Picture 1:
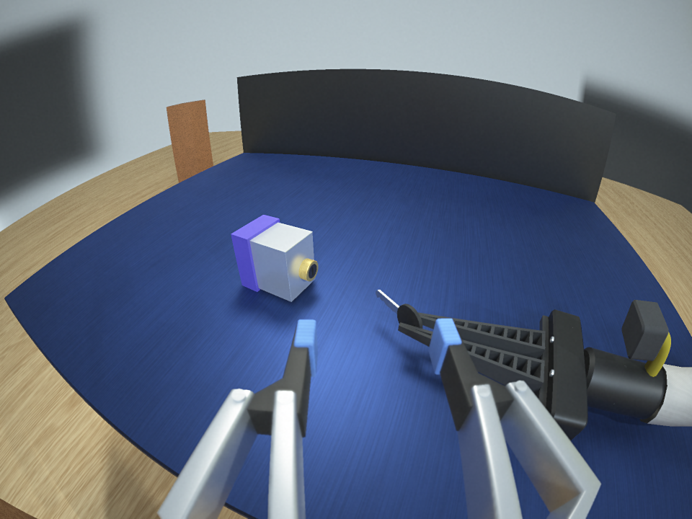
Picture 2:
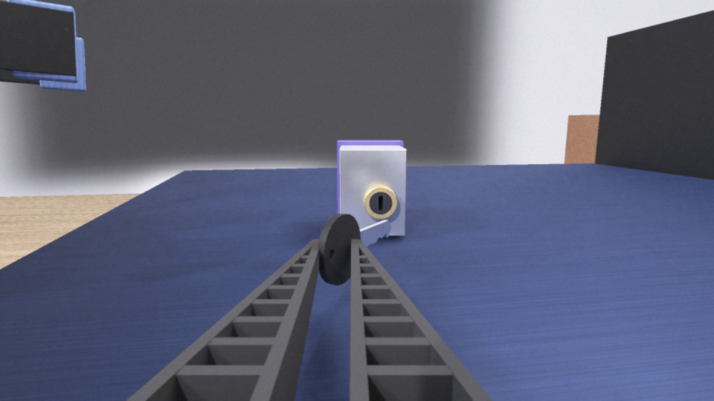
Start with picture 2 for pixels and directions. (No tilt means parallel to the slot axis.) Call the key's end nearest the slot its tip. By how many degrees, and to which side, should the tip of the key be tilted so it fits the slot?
29.9° to the left
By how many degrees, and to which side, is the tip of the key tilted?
29.9° to the right
